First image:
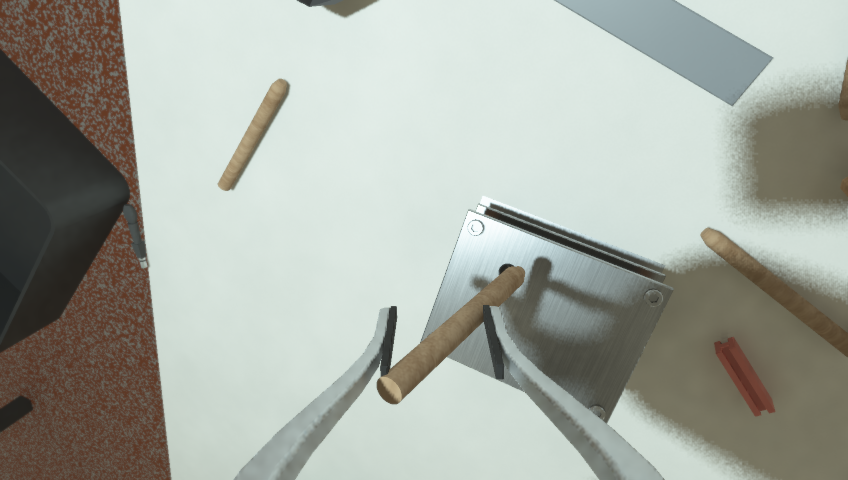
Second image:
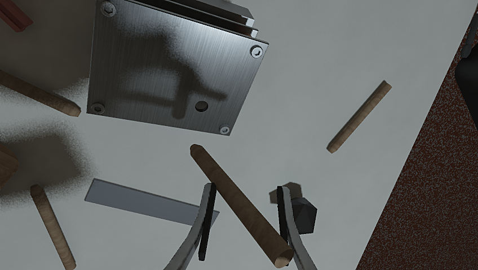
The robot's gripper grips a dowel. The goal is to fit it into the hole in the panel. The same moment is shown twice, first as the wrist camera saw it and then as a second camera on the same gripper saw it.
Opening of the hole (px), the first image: (507, 272)
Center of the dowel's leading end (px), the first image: (519, 272)
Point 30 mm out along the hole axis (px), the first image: (496, 292)
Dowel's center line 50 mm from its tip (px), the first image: (445, 339)
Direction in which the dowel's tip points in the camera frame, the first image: [0.54, -0.33, 0.77]
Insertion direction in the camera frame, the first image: [0.29, -0.19, 0.94]
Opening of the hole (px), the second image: (201, 106)
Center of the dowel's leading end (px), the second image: (194, 147)
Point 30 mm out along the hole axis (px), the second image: (208, 139)
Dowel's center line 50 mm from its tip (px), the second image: (242, 207)
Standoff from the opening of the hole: 27 mm
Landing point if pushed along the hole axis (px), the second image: (189, 117)
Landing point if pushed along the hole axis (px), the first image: (527, 256)
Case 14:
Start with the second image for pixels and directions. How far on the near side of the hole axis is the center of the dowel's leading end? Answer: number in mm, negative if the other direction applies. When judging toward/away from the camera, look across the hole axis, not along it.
-6
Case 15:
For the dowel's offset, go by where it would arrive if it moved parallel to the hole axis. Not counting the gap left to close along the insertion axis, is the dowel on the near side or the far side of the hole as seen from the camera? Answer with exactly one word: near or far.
far
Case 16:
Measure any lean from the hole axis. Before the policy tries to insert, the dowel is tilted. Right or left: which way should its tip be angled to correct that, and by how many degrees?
Right, 17 degrees
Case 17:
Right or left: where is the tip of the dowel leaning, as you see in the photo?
left
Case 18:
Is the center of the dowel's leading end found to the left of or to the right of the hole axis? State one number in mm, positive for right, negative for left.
-8
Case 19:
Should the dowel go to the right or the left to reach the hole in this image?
The right
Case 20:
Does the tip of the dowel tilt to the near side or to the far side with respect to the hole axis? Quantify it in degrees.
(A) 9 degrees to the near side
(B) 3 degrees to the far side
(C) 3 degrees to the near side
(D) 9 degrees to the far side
D
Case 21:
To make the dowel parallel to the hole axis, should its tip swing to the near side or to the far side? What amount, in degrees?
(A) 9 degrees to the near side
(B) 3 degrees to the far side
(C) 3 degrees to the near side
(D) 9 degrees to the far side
A
